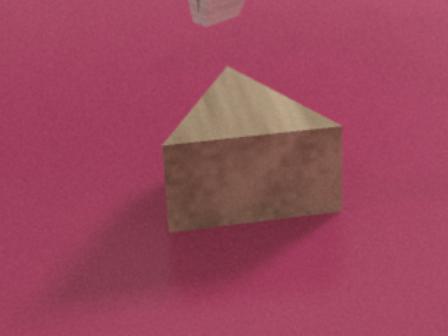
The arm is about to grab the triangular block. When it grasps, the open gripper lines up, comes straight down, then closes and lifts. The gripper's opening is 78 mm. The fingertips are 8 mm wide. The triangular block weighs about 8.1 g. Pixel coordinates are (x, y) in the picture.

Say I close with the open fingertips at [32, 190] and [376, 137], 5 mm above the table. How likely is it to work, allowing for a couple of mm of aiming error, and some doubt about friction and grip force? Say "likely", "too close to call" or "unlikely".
too close to call
